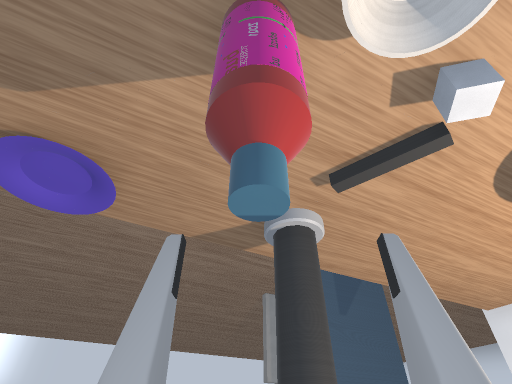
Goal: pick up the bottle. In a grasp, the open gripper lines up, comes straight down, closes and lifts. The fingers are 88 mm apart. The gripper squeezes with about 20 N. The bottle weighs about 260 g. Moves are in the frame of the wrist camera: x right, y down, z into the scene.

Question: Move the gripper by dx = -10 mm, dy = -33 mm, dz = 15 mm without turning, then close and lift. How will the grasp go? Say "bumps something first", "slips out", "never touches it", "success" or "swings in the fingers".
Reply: success

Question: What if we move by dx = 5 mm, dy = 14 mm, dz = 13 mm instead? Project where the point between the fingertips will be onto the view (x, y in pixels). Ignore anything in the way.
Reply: (289, 260)

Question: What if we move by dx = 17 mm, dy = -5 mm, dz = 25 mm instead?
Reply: (309, 220)

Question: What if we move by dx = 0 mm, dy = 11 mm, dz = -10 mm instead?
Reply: (283, 266)
